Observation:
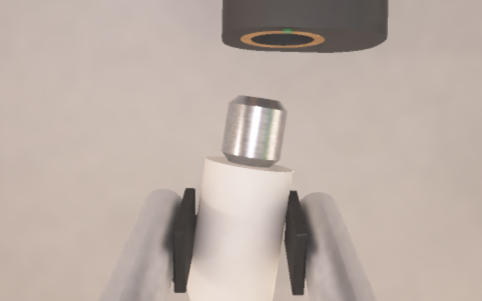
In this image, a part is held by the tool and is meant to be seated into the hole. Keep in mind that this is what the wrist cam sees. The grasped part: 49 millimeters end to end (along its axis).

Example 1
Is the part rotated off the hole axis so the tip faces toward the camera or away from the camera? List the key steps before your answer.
Tip at x=259, y=98
30 mm back along its center line: x=238, y=237
If it were straight, that would be at x=256, y=240
The difference has a component of 1.2 px away from the camera
At about 1.01 px/mm, that's 1.2 / 1.01 = 1.2 mm
Its back end leans asin(1.2 / 30) = 2° that way, so its tip points toward the camera
=> toward

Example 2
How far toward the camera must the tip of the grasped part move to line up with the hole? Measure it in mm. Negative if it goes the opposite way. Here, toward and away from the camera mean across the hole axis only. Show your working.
Tip at x=259, y=98, hole at x=282, y=39
Gap along the axis ≈ 12.1 mm
Pushed straight in, it lands at x=260, y=40
Its miss has a component of 0.9 px away from the camera
Scale that way ≈ 0.94 px/mm
Offset = 0.9 / 0.94 = 1.0 mm
=> +1.0

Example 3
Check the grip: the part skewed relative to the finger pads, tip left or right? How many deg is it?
right, 7°

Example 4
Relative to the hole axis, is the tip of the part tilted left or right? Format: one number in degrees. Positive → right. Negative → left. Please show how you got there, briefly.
Tip at x=259, y=98
30 mm back along its center line: x=238, y=237
If it were straight, that would be at x=256, y=240
The difference has a component of 18.4 px left
At about 4.7 px/mm, that's 18.4 / 4.7 = 3.9 mm
Its back end leans asin(3.9 / 30) = 7° that way, so its tip points right
=> +7
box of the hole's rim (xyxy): [250, 33, 314, 45]
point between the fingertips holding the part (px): x=240, y=215
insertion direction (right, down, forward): [0.02, -1.00, -0.02]
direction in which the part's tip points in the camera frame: [0.15, -0.99, -0.06]
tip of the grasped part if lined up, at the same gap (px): x=280, y=98
